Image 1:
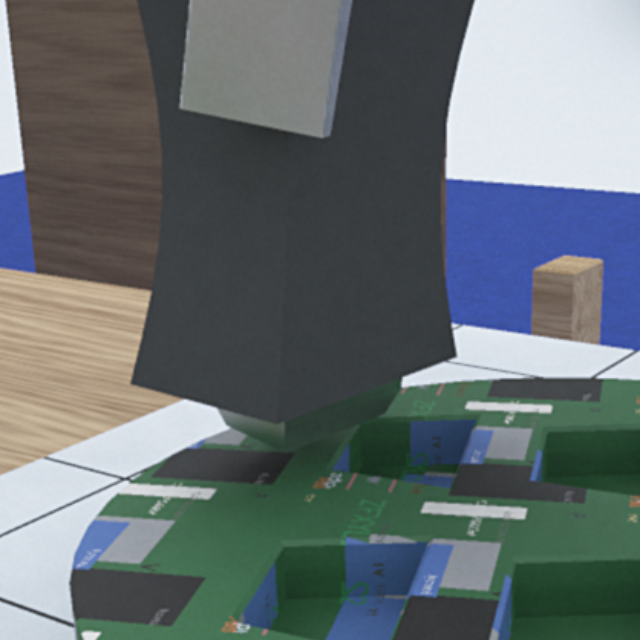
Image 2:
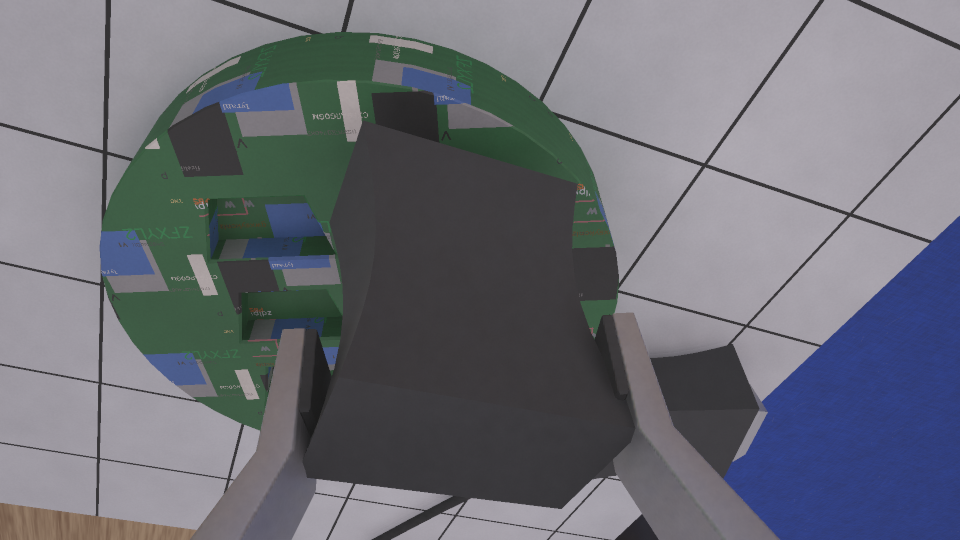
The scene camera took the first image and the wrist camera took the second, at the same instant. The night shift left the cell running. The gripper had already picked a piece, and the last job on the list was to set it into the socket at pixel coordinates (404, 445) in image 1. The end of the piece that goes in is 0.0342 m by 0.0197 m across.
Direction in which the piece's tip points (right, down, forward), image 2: [-0.07, -0.71, 0.70]
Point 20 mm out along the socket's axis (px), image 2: [471, 271]
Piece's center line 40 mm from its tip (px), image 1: [307, 191]
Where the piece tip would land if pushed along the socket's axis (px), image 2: [450, 168]
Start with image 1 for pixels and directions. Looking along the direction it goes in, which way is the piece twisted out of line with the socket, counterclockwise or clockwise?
It's twisted 23° clockwise out of line.
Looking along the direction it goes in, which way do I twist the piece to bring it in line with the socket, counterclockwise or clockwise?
Twist it 23° counterclockwise.
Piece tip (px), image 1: [299, 422]
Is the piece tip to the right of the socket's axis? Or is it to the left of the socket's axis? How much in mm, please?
Left, 18.4 mm
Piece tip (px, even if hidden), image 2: [450, 178]
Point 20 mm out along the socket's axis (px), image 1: [403, 335]
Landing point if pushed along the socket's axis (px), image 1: [300, 448]
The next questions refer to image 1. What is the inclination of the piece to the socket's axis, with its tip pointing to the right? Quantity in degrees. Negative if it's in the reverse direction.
-4
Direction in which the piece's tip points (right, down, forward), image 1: [-0.03, 0.93, 0.36]
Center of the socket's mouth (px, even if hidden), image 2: [469, 222]
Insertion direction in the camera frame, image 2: [-0.03, -0.67, 0.74]
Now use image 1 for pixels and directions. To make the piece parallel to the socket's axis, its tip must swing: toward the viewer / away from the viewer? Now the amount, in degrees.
Away, 1 degree
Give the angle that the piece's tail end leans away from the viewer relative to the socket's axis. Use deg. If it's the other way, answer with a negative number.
1
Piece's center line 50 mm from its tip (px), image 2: [460, 333]
